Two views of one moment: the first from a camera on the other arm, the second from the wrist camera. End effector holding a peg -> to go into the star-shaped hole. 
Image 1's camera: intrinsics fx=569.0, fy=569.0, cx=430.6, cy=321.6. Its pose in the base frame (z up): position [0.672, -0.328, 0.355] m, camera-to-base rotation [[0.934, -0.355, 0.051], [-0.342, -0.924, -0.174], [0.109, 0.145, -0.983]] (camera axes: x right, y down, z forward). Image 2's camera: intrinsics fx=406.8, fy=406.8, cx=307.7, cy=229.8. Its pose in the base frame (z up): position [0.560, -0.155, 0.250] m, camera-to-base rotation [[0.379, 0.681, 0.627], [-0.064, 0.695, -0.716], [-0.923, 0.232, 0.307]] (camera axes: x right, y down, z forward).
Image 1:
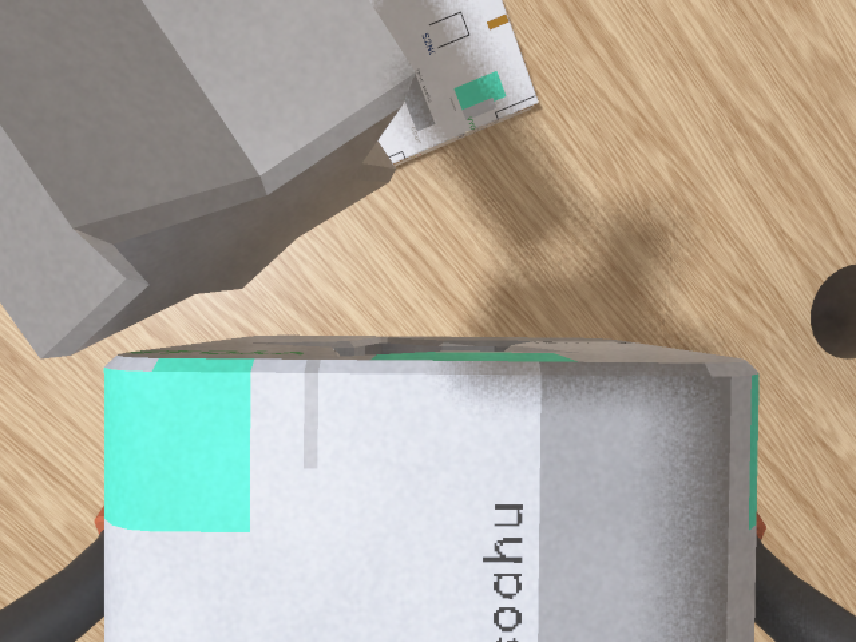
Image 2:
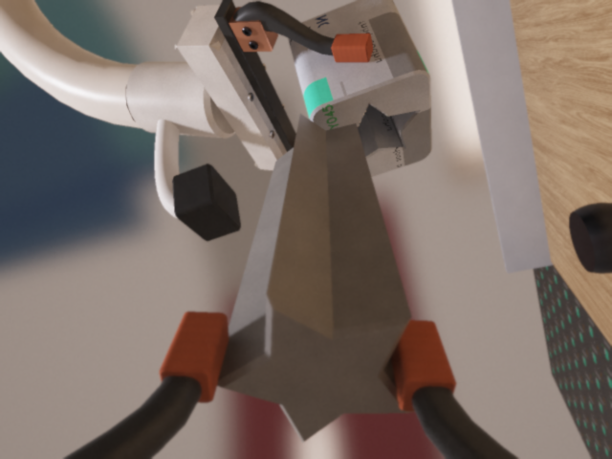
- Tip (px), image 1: (255,239)
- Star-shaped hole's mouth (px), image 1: (417,344)
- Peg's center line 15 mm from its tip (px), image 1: (166,108)
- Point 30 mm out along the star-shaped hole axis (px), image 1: (418,141)
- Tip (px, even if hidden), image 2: (321,154)
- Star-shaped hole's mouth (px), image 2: (376,135)
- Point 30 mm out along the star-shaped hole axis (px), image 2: (392,181)
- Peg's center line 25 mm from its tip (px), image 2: (321,173)
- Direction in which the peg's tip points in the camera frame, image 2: [0.03, -0.49, 0.87]
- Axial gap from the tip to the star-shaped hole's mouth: 11.8 mm
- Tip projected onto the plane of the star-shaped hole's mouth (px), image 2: (316,136)
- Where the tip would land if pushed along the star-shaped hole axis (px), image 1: (254,360)
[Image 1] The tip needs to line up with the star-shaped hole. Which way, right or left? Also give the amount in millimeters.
18.9 mm right
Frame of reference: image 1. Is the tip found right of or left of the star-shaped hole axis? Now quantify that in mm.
18.9 mm left
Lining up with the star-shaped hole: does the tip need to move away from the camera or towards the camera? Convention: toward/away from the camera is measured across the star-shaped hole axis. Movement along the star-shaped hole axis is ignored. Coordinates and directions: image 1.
Away
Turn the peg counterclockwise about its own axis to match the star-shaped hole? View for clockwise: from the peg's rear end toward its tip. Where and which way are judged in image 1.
No
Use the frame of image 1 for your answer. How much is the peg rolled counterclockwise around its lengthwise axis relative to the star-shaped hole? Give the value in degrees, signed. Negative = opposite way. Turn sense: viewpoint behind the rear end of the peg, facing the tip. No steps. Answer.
7
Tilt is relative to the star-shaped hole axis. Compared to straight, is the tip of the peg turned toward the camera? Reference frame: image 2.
No
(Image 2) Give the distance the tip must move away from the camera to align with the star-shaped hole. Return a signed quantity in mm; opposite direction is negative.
15.3
